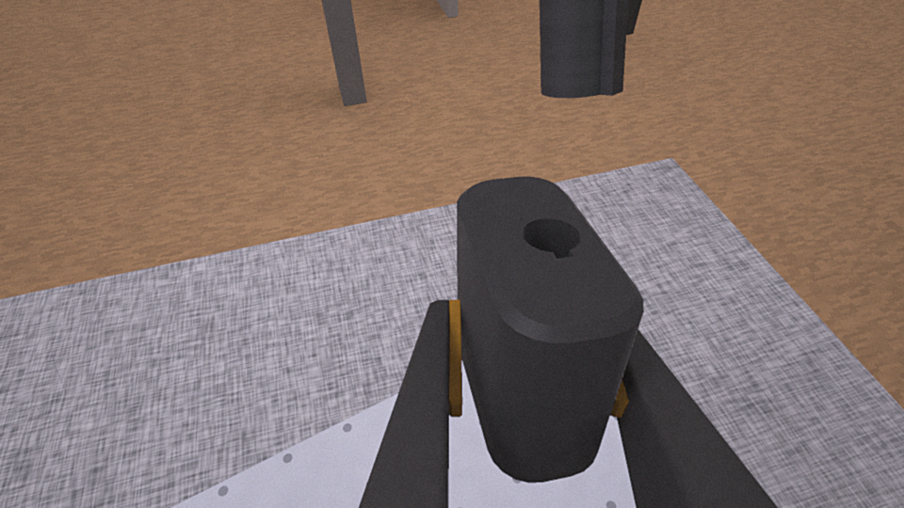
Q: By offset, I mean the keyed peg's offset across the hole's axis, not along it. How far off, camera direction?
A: 2.8 mm too close to the camera.

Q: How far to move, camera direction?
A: 2.8 mm away from the camera.

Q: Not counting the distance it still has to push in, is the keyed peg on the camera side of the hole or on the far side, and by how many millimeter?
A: On the camera side, 2.8 mm.

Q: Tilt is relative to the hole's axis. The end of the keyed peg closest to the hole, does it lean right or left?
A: It leans right.

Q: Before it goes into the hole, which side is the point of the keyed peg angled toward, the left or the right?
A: It's angled toward the right.

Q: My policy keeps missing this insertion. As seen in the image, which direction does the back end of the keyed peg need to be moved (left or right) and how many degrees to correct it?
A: Right, 8 degrees

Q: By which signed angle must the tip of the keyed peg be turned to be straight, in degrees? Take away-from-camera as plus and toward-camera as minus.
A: +8°
